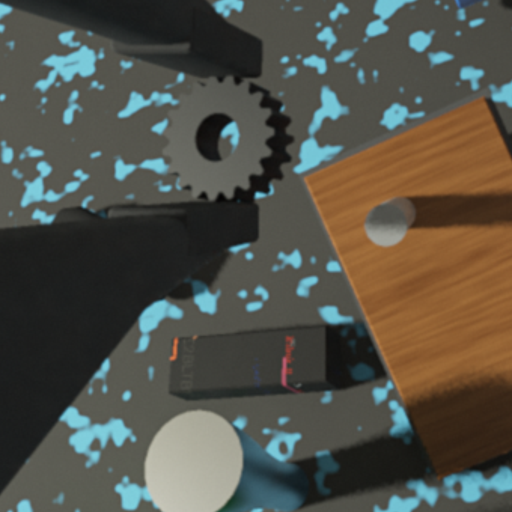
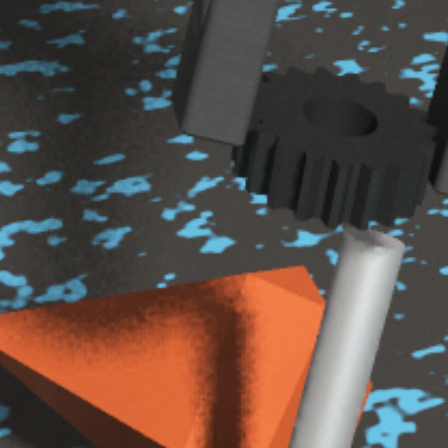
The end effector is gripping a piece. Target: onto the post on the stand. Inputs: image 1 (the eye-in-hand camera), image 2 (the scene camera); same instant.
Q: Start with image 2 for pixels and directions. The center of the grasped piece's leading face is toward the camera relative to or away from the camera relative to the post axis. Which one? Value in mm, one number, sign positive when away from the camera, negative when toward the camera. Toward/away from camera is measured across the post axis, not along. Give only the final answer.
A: -31
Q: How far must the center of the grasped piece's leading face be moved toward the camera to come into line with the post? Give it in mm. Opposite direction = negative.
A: -31
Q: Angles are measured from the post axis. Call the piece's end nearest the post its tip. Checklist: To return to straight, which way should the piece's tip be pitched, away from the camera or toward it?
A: The tip should be pitched 18° toward the camera.
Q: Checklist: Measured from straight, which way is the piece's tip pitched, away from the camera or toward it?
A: The tip is pitched 18° away from the camera.
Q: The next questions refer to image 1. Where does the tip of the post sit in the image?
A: (385, 224)
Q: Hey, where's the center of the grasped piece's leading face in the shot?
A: (239, 144)
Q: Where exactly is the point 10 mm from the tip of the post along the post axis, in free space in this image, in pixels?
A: (382, 227)
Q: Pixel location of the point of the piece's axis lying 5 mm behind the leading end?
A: (225, 140)
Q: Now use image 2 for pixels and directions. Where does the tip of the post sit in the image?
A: (375, 238)
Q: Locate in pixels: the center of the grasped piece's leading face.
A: (328, 176)
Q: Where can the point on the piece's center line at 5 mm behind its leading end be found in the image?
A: (335, 140)
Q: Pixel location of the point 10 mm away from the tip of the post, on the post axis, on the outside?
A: (393, 169)
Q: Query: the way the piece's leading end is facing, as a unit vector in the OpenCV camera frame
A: [-0.26, 0.76, 0.60]
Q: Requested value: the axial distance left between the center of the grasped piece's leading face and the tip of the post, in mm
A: 13
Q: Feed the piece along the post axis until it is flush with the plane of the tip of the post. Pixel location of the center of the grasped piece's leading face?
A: (302, 277)
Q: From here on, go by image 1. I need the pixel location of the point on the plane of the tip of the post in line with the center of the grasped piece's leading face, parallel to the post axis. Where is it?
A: (253, 146)
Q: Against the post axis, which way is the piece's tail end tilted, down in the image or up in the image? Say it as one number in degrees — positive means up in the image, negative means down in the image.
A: 7
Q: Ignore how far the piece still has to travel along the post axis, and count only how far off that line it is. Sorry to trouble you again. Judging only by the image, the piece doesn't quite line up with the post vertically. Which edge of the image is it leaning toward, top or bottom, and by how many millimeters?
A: Top, 16 mm
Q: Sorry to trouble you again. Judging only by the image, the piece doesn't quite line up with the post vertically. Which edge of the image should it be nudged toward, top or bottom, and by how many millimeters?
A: Bottom, 16 mm
